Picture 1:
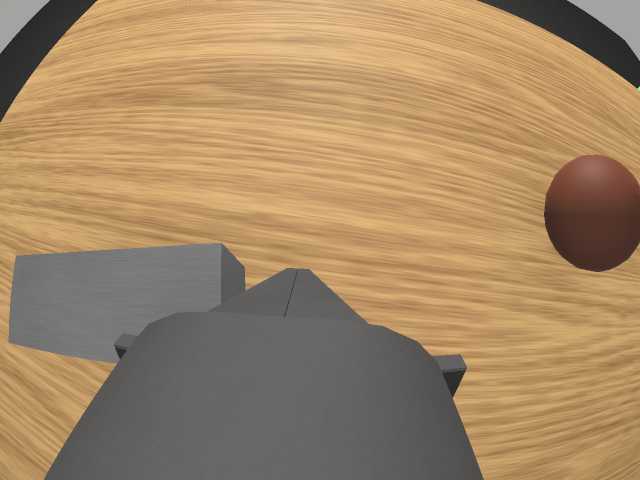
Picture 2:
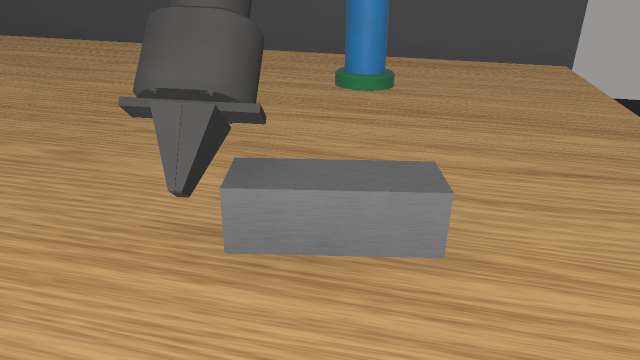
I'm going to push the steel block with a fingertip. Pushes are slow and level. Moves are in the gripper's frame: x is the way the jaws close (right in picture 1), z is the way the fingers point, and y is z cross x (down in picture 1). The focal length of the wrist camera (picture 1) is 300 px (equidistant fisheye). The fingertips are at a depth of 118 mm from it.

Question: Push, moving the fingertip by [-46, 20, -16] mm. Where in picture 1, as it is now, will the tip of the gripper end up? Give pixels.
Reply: [183, 337]

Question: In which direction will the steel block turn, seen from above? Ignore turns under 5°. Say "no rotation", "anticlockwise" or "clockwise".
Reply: clockwise
